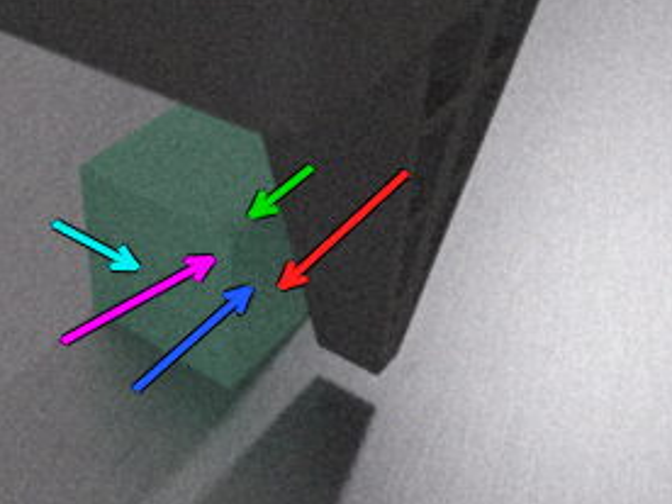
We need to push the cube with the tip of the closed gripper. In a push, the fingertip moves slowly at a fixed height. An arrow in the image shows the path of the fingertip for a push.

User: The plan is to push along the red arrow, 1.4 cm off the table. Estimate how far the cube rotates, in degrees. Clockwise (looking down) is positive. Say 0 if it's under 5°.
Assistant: 40
